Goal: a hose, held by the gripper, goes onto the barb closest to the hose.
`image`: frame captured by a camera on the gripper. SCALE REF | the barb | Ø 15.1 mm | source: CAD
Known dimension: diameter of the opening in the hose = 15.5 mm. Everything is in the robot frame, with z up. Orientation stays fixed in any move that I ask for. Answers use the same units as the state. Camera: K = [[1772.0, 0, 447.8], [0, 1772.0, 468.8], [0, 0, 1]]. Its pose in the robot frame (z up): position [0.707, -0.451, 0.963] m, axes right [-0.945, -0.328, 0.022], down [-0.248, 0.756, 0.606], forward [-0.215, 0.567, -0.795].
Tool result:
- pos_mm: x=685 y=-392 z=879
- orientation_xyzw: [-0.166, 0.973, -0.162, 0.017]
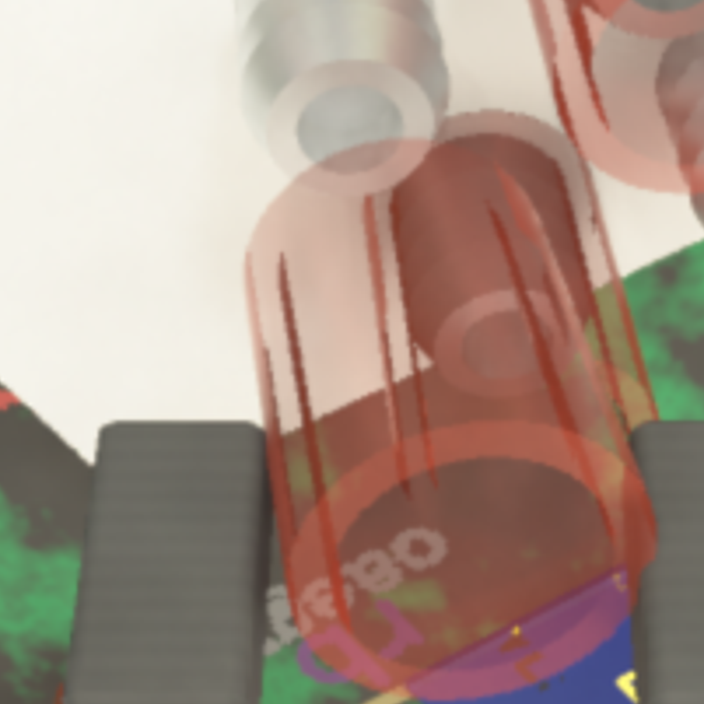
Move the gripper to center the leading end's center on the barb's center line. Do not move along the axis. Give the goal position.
x=687 y=-393 z=880
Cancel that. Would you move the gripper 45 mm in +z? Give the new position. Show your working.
Now at x=685 y=-392 z=879
Move by x=0 y=0 z=45
x: 685 + 0 = 685
y: -392 + 0 = -392
z: 879 + 45 = 924
Answer: x=685 y=-392 z=924
